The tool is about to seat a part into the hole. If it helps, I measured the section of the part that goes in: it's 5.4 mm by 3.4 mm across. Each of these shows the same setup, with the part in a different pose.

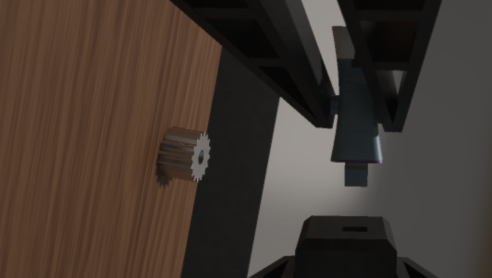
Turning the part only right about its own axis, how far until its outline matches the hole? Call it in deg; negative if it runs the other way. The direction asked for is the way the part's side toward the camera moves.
0
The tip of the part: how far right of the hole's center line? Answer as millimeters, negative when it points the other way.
0

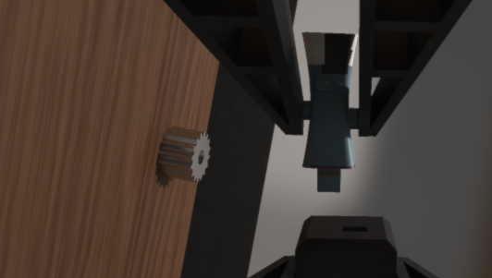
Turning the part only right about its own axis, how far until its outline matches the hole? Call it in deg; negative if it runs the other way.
+1
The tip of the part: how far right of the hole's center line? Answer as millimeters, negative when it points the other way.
-6

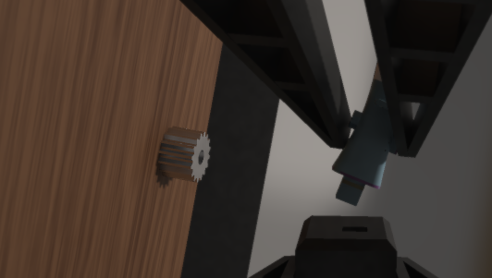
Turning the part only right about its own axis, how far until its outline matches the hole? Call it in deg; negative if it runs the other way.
0
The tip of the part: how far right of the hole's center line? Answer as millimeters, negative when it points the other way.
-2

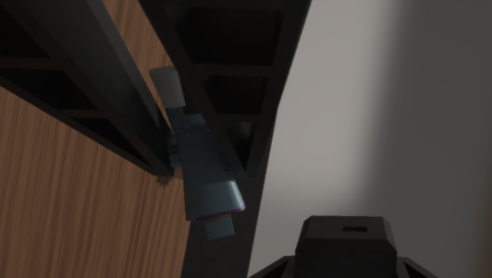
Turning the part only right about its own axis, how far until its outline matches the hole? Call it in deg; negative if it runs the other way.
-17
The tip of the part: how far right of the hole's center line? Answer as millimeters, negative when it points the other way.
-30

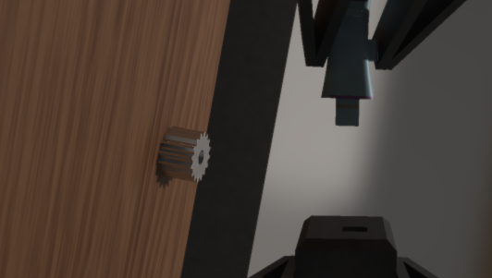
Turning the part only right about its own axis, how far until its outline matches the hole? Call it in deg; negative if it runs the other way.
-1
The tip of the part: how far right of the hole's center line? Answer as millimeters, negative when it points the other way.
-2

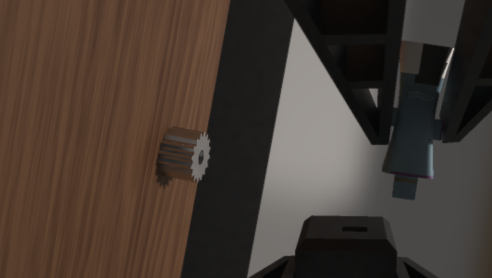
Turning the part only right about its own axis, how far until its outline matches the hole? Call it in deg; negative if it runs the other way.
+3
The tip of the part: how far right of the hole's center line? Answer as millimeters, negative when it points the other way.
+11

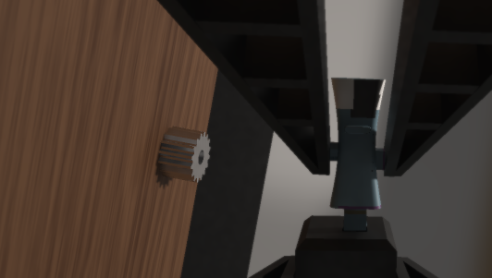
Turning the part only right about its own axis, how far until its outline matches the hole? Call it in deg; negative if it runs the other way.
0
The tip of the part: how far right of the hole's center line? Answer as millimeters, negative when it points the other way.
0

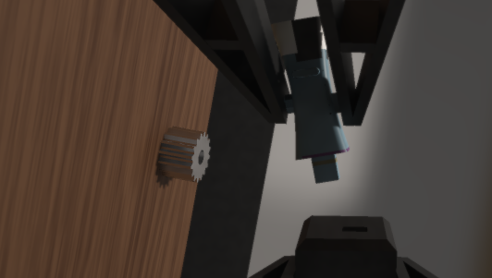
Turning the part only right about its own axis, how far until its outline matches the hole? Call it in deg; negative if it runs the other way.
+3
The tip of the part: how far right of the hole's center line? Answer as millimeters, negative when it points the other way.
-6
